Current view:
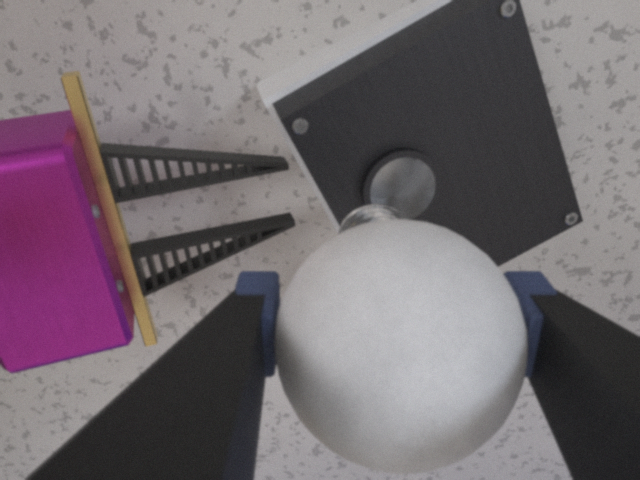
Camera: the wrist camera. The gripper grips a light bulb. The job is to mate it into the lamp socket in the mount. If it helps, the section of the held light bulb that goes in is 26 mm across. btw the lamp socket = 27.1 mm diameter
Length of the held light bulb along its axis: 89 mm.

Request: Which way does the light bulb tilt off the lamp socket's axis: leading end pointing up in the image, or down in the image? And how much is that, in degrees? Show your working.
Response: Leading end at (373, 237)
50 mm back along its center line: (391, 317)
If it were straight, that would be at (425, 318)
The difference has a component of 2.7 px up in the image
At about 3.24 px/mm, that's 2.7 / 3.24 = 0.8 mm
Its rear end leans asin(0.8 / 50) = 1° that way, so its leading end points down in the image
Final answer: 1° down
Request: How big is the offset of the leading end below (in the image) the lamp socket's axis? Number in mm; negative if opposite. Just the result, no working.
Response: 3.8
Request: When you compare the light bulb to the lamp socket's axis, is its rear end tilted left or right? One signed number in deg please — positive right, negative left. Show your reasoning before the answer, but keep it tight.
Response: Leading end at (373, 237)
50 mm back along its center line: (391, 317)
If it were straight, that would be at (425, 318)
The difference has a component of 32.9 px left
At about 3.72 px/mm, that's 32.9 / 3.72 = 8.8 mm
Its rear end leans asin(8.8 / 50) = 10° that way, so its leading end points right
Final answer: -10
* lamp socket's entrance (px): (403, 190)
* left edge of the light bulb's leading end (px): (339, 237)
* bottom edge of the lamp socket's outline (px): (400, 221)
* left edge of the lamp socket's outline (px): (370, 192)
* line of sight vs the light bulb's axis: 25°
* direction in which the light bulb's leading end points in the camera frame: [0.00, -0.42, 0.91]
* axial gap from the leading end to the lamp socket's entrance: 32.1 mm
